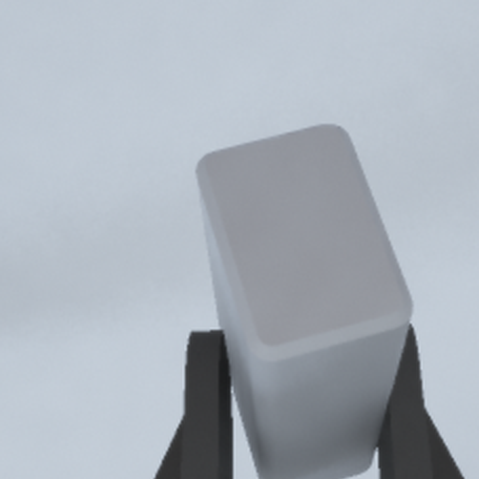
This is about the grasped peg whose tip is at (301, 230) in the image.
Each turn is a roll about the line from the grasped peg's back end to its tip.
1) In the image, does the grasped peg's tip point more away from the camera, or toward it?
toward
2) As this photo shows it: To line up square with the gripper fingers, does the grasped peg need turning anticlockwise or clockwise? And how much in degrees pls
clockwise, 15°
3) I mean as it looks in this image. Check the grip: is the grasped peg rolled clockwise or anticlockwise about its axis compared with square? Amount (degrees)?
anticlockwise, 15°
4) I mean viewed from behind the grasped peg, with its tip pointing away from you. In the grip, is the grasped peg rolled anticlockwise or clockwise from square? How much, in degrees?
clockwise, 15°
